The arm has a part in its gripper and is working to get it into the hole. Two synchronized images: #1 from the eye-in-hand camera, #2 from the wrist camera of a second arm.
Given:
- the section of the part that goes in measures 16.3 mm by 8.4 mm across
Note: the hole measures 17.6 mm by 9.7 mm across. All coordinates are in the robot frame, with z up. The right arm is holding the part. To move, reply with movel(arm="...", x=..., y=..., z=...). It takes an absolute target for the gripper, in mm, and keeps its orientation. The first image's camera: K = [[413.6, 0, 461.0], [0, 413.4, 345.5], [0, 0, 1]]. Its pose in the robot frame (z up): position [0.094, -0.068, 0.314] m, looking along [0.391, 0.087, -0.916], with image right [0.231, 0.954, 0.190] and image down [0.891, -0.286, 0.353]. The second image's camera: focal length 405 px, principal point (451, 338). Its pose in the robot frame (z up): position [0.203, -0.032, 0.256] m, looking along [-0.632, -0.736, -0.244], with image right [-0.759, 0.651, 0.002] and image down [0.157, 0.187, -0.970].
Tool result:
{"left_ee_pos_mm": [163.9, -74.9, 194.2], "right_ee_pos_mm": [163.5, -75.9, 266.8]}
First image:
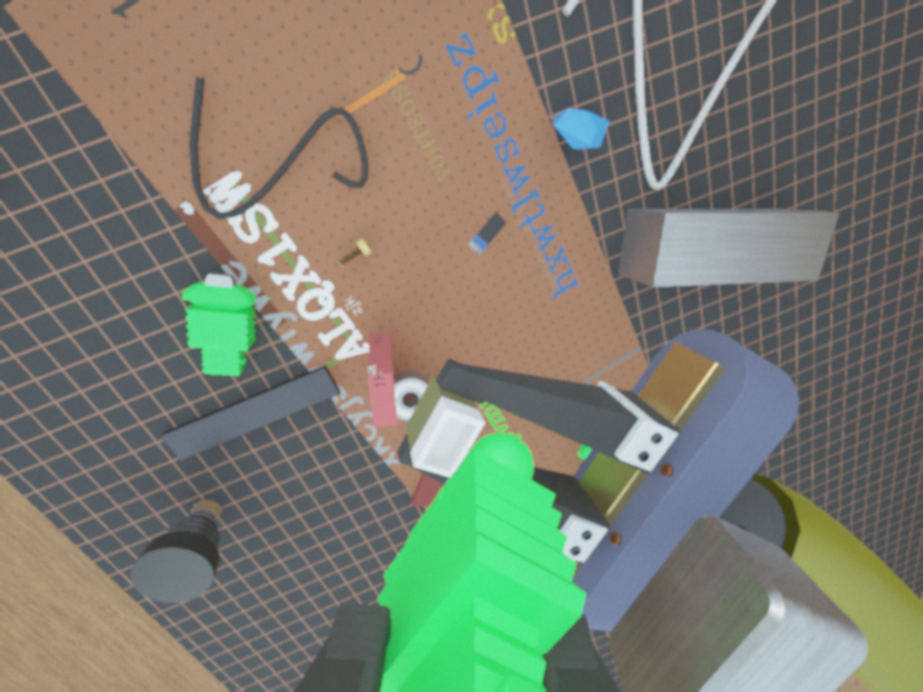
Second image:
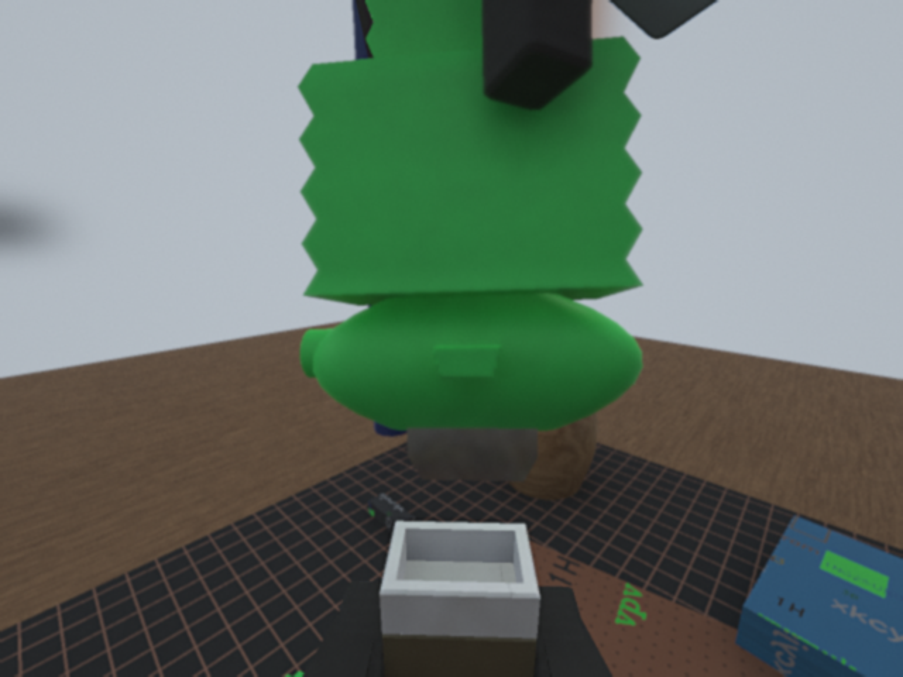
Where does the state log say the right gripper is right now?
[163.5, -75.9, 266.8]

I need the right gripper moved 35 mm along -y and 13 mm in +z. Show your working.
Now at [163.5, -75.9, 266.8]
Move by [0.0, -35.0, 13.0]
x: 163.5 + 0.0 = 163.5
y: -75.9 - 35.0 = -110.9
z: 266.8 + 13.0 = 279.8
Answer: movel(arm="right", x=163.5, y=-110.9, z=279.8)

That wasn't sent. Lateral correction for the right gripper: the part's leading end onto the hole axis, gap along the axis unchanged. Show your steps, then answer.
Now at [163.5, -75.9, 266.8]
Move by [0.6, -1.9, 0.0]
x: 163.5 + 0.6 = 164.1
y: -75.9 - 1.9 = -77.8
z: 266.8 + 0.0 = 266.8
Answer: movel(arm="right", x=164.1, y=-77.8, z=266.8)
